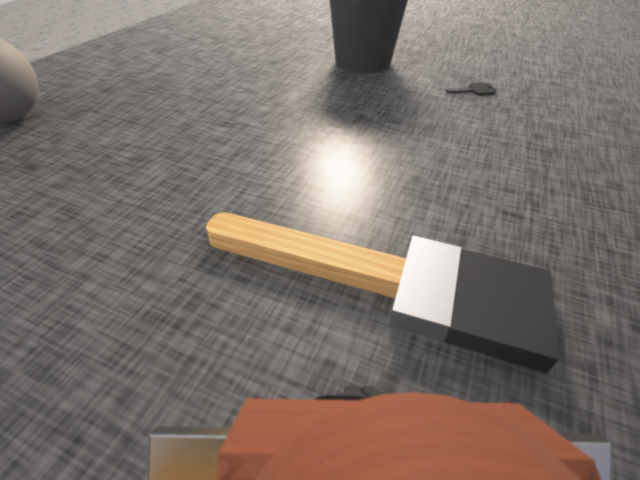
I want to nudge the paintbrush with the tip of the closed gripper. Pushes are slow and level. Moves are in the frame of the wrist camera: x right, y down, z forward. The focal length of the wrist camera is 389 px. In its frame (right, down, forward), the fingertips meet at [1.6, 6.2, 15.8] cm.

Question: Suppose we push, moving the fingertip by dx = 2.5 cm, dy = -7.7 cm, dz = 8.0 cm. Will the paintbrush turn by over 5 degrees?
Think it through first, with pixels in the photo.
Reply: The push goes from [359, 393] to [387, 216].
In the photo, it goes mostly up.
The center of mass is at [403, 278].
The push's line passes left of the center of mass.
Pushing up, left of the center of mass, turns it clockwise.
Answer: Yes
